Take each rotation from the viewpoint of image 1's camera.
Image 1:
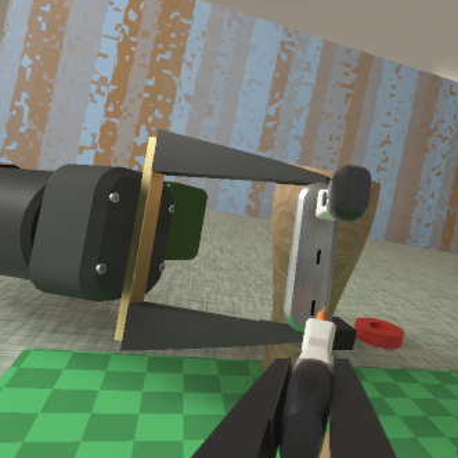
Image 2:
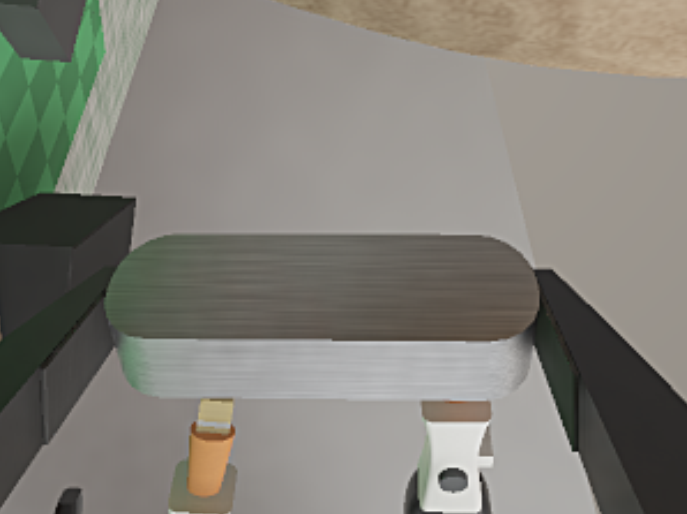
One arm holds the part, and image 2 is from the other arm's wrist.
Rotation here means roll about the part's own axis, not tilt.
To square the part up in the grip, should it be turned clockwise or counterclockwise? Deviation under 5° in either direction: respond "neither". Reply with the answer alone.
counterclockwise
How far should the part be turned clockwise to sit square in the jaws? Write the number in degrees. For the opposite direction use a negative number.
-11
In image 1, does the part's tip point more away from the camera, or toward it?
away
